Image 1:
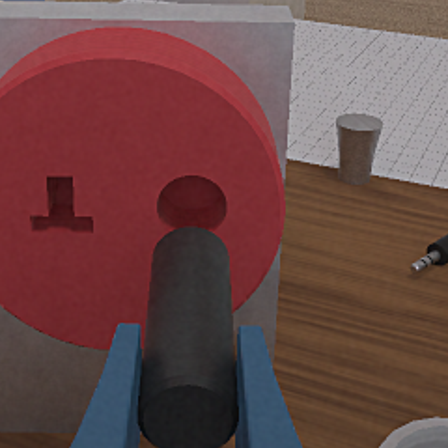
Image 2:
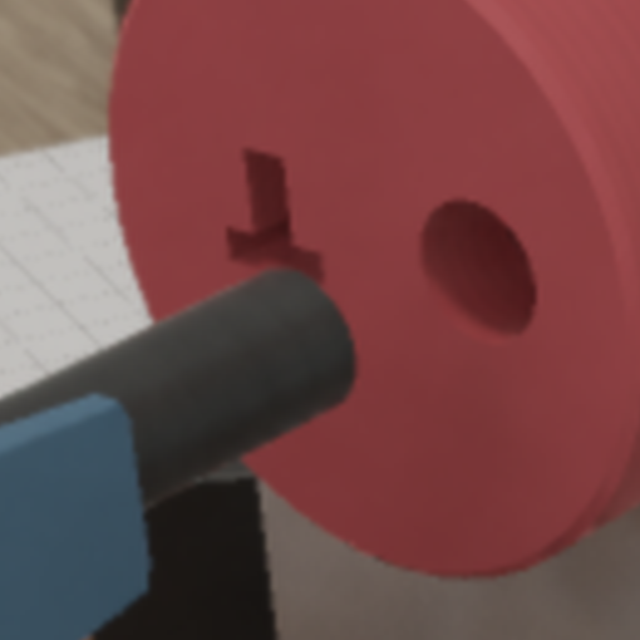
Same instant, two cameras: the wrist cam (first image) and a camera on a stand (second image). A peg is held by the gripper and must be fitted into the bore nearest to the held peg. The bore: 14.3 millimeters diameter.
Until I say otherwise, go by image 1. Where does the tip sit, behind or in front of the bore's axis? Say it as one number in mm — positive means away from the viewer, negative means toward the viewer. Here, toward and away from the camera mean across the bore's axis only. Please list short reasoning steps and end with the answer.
Image 1: tip at (190, 258), bore at (191, 207)
Image 2: tip at (306, 336), bore at (477, 272)
Let g be the gap along the axis, d the offset away from image 1's camera, and s the offset to the right in image 1
s ≈ 0.0 mm
In image 1 it looks 8.9 mm out along the axis: 0.46 g + 0.89 d = 8.9
In image 2 it looks 16.4 mm out along the axis: 0.73 g + 0.36 d - 0.58 s = 16.4
Solving: g = 23.5 mm, d = -2.2 mm
Final answer: -2.2

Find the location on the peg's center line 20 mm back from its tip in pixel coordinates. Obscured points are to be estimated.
(189, 325)

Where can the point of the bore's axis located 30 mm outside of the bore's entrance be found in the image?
(190, 289)

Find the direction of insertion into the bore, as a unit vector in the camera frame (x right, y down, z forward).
[0.01, -0.37, 0.93]

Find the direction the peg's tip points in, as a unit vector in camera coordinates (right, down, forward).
[0.01, -0.37, 0.93]

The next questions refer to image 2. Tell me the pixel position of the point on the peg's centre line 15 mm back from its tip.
(189, 395)

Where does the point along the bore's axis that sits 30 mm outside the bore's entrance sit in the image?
(260, 384)

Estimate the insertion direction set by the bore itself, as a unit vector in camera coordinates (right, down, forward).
[0.56, -0.46, 0.69]

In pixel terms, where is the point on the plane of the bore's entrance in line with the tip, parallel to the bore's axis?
(475, 250)

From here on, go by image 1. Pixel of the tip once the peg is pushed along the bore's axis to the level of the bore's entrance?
(191, 197)
